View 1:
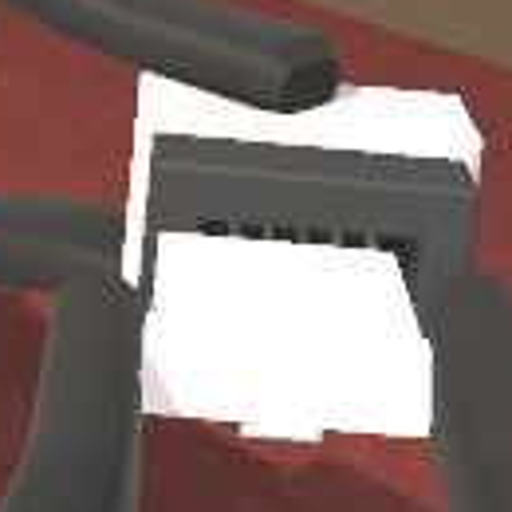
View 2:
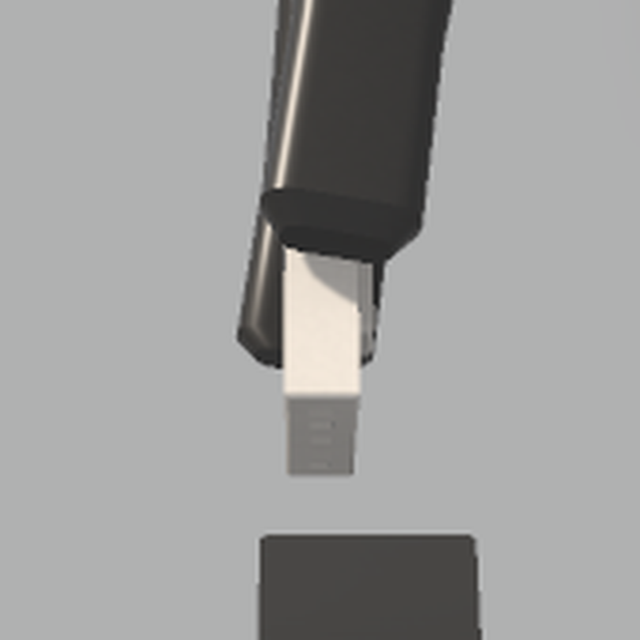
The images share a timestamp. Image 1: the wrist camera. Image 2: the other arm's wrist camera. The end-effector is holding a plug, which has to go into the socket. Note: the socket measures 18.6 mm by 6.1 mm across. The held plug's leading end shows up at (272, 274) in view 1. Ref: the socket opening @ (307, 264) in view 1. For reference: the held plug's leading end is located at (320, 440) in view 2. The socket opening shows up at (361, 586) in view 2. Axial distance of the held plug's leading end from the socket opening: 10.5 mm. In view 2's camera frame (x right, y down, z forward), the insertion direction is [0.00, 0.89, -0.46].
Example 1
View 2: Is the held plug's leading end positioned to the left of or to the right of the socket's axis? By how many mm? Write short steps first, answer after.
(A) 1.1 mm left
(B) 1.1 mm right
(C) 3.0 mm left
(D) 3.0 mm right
Leading end at (320, 440), socket at (361, 586)
Gap along the axis ≈ 10.5 mm
Pushed straight in, it lands at (321, 573)
Its miss has a component of 39.2 px to the left
Scale that way ≈ 13.22 px/mm
Offset = 39.2 / 13.22 = 3.0 mm
So: C

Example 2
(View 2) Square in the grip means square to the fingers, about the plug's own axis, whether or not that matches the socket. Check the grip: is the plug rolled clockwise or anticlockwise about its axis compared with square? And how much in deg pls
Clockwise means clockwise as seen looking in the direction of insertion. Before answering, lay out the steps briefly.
Across its leading end, its midline runs from (285, 440) to (356, 440)
Square in the fingers, that would run from (285, 438) to (356, 441)
So it's rolled about 6° clockwise
So: 6° clockwise

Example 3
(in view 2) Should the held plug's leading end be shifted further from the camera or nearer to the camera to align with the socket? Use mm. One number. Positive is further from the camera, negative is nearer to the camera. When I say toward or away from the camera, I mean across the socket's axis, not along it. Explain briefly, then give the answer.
View 2: leading end at (320, 440), socket at (361, 586)
View 1: leading end at (272, 274), socket at (307, 264)
Let g be the gap along the axis, d the offset away from view 2's camera, and s the offset to the right in view 2
s ≈ -3.0 mm
In view 2 it looks 11.1 mm out along the axis: 0.97 g - 0.26 d = 11.1
In view 1 it looks -2.7 mm across the axis (right is positive): 0.95 d - 0.3 s = -2.7
Solving: g = 10.4 mm, d = -3.8 mm
So: 3.8

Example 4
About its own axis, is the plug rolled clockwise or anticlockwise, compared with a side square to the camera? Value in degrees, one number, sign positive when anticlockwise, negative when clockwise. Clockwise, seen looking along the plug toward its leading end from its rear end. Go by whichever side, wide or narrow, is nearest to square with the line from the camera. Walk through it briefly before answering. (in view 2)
Across its leading end, its midline runs from (285, 440) to (356, 440)
Square to the camera, that would run from (285, 440) to (356, 439)
So it's rolled about 1° anticlockwise
So: 1

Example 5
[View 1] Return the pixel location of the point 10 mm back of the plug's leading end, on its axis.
(280, 330)

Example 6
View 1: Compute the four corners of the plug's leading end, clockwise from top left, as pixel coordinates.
(159, 229), (393, 250), (385, 319), (152, 298)

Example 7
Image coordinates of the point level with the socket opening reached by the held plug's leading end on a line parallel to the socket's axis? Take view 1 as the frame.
(266, 224)
